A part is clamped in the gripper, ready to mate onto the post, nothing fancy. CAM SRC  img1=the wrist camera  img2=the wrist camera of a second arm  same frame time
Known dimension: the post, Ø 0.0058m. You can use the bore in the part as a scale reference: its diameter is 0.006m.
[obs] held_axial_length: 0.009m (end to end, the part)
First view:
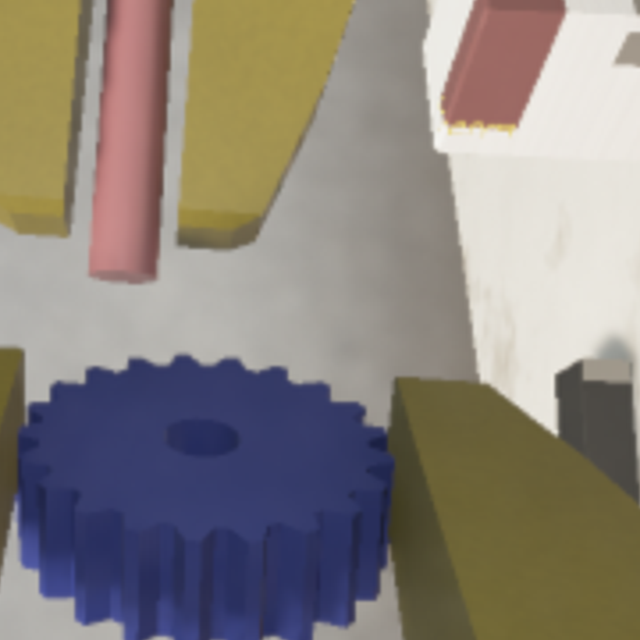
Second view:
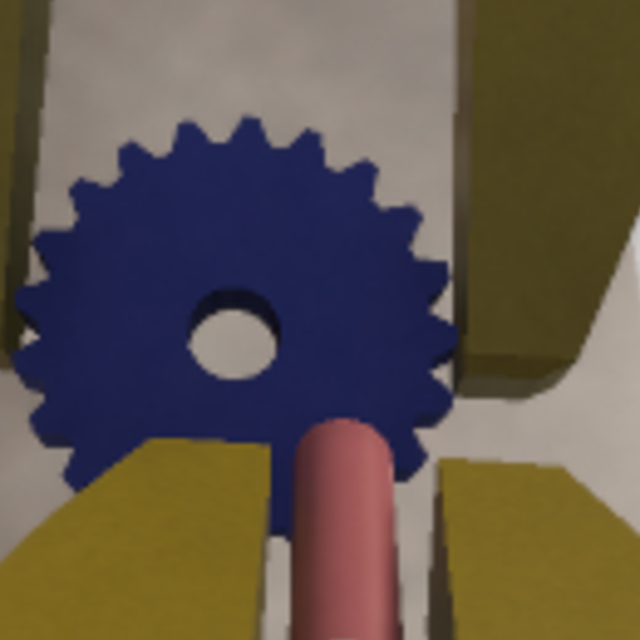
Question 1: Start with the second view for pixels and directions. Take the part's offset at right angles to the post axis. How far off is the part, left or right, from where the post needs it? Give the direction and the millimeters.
7.0 mm left
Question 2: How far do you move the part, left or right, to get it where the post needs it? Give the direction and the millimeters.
7.0 mm right
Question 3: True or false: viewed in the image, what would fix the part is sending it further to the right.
True
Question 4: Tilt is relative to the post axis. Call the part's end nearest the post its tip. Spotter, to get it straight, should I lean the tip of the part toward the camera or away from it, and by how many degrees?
Away from the camera, 34°
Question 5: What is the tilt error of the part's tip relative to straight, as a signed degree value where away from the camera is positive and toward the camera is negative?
-34°
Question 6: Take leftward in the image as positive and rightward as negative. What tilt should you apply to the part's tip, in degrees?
2°
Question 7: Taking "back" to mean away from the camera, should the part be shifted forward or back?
back
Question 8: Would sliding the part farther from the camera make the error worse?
No
